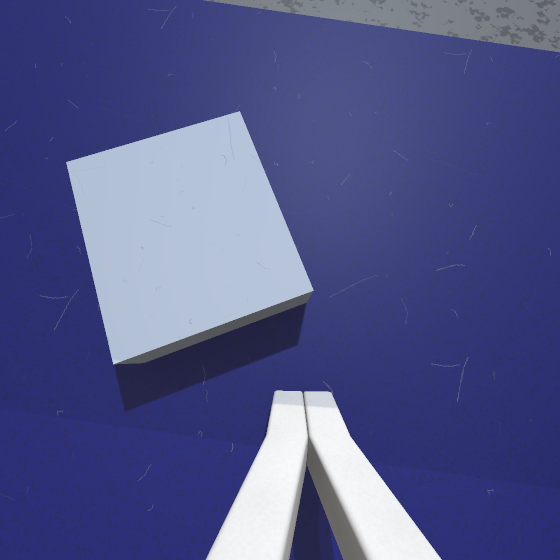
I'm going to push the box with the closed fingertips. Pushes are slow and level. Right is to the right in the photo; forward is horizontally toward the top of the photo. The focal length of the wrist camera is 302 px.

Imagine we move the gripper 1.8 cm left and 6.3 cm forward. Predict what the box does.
It slides, and turns counterclockwise by about 25° (seen from above).

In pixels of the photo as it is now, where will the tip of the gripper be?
(255, 236)

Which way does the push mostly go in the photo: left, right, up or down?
up
